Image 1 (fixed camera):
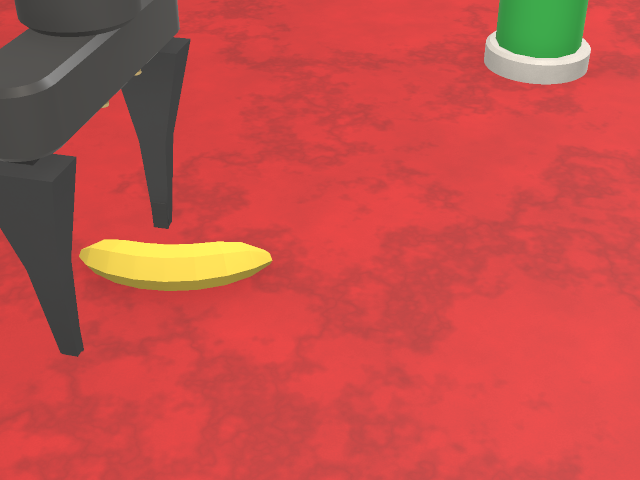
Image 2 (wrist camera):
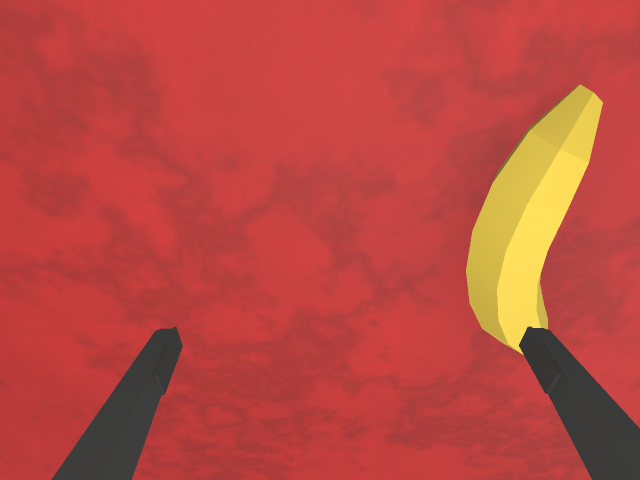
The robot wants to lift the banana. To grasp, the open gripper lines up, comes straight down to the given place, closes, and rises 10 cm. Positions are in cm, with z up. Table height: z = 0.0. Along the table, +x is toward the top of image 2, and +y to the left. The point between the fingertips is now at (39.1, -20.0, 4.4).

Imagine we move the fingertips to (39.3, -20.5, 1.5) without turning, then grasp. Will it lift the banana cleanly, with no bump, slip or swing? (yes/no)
no
